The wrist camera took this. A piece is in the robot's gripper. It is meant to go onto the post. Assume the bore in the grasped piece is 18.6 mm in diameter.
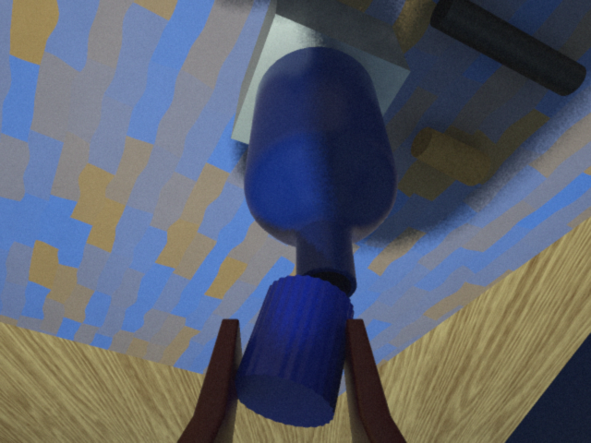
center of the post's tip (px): (326, 287)
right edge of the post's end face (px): (357, 286)
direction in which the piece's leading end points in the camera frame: [0.25, -0.67, 0.70]
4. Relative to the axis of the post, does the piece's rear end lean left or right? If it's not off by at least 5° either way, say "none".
left
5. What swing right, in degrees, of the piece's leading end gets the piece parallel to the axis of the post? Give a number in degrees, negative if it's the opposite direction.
-14
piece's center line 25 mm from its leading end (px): (284, 394)
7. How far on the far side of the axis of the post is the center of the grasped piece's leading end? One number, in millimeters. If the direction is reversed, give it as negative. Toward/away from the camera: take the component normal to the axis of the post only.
-0.5
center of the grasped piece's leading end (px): (309, 304)
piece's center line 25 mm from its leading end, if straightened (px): (312, 397)
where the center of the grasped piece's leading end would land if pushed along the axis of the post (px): (309, 287)
